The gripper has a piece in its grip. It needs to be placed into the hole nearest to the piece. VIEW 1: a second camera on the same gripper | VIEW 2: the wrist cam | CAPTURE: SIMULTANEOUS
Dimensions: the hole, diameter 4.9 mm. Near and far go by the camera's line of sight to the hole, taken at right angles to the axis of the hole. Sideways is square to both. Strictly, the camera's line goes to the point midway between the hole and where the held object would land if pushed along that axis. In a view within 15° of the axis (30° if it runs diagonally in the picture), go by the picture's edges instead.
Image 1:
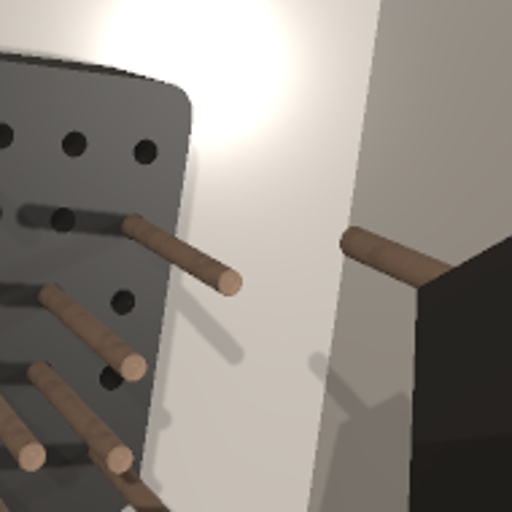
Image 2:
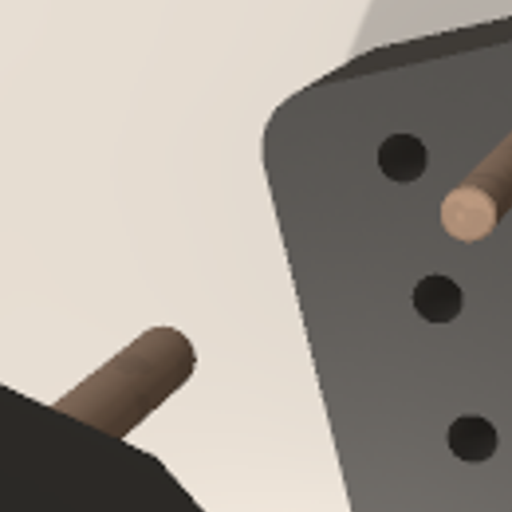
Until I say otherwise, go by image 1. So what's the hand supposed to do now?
It's lined up and straight, so push it straight in.
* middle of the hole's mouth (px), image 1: (145, 152)
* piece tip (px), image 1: (352, 241)
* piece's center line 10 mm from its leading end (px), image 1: (390, 258)
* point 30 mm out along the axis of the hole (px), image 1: (207, 178)
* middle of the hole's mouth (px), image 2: (402, 157)
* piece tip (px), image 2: (165, 356)
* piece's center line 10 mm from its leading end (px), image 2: (121, 394)
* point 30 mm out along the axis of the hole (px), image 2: (334, 215)
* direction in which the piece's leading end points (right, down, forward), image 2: [0.38, -0.18, 0.91]
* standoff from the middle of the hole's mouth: 80.8 mm
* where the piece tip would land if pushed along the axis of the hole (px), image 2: (402, 157)
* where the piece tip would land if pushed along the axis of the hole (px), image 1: (145, 152)

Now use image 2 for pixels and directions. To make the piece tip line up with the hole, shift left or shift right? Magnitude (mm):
0.0 mm
